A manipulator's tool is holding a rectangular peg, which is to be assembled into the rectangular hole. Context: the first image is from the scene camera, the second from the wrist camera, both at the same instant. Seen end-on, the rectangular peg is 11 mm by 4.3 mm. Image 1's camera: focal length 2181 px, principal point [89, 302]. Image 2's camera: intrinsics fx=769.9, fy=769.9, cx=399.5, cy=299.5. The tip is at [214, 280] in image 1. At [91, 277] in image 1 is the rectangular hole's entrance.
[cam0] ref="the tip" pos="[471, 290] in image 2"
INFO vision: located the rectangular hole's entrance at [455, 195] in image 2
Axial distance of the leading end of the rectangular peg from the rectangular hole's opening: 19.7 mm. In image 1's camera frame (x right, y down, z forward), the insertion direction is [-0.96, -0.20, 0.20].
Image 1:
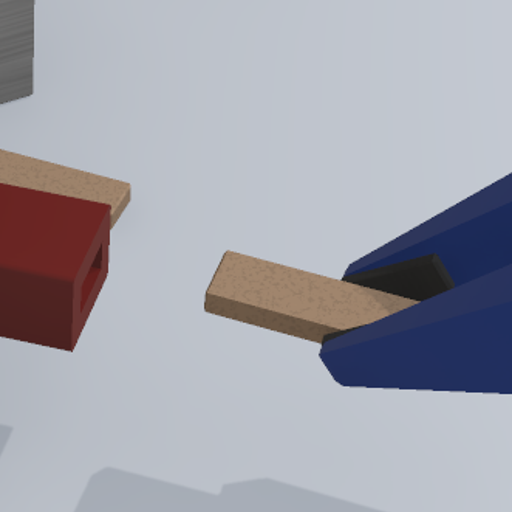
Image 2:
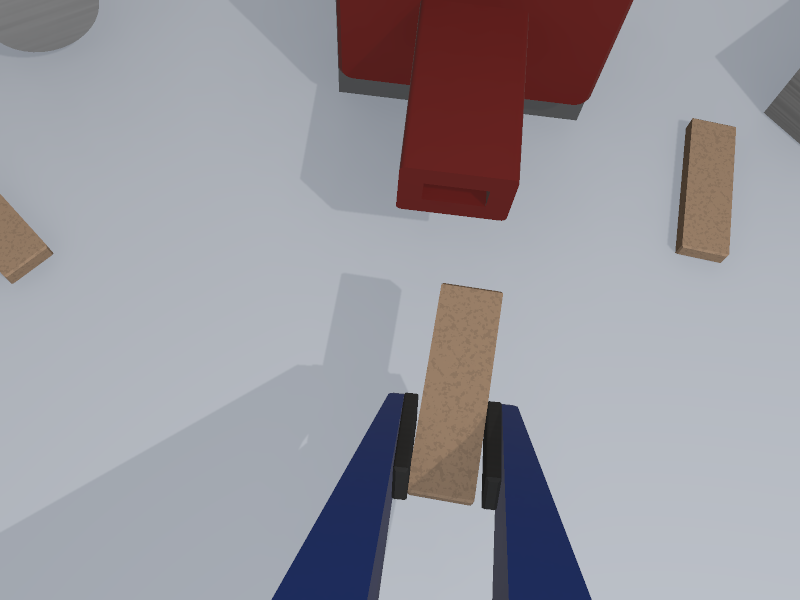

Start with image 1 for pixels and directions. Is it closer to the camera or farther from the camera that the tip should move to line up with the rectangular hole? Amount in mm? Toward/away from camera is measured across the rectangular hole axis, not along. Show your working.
Image 1: tip at [214, 280], rectangular hole at [91, 277]
Image 2: tip at [471, 290], rectangular hole at [455, 195]
Let g be the gap along the axis, d the offset away from image 1's camera, and s the offset downward in image 1
s ≈ -3.6 mm
In image 1 it looks 19.8 mm out along the axis: 0.98 g + 0.2 d = 19.8
In image 2 it looks 4.5 mm across the axis (right is positive): 0.73 d - 0.69 s = 4.5
Solving: g = 19.6 mm, d = 2.8 mm
So: Closer, 2.8 mm
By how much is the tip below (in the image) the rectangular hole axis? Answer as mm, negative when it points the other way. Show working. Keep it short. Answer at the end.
Tip at [214, 280], rectangular hole at [91, 277]
Gap along the axis ≈ 19.7 mm
Pushed straight in, it lands at [99, 256]
Its miss has a component of 21.9 px up in the image
Scale that way ≈ 6.07 px/mm
Offset = 21.9 / 6.07 = 3.6 mm
So: -3.6
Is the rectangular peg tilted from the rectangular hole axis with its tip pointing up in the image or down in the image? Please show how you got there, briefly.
Tip at [214, 280]
20 mm back along its center line: [331, 312]
If it were straight, that would be at [333, 304]
The difference has a component of 8.0 px down in the image
At about 6.19 px/mm, that's 8.0 / 6.19 = 1.3 mm
Its tail end leans asin(1.3 / 20) = 4° that way, so its tip points up in the image
So: Up
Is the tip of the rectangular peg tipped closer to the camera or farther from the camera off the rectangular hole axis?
Farther
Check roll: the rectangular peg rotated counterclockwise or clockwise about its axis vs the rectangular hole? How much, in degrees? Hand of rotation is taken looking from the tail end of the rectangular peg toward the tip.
Counterclockwise, 4°
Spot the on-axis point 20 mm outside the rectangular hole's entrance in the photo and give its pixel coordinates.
[209, 301]
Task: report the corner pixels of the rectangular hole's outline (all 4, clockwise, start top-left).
[102, 241], [101, 268], [80, 314], [81, 286]
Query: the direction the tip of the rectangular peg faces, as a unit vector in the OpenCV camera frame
[-0.94, -0.26, 0.23]
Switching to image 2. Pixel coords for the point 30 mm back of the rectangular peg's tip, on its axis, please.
[446, 457]
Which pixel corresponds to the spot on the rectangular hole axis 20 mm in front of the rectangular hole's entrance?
[446, 291]
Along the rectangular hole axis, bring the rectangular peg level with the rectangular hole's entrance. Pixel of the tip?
[479, 195]
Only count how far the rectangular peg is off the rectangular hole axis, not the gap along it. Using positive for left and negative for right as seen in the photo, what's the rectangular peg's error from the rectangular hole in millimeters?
-4.6 mm
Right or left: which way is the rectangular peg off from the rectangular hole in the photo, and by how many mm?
Right, 4.6 mm
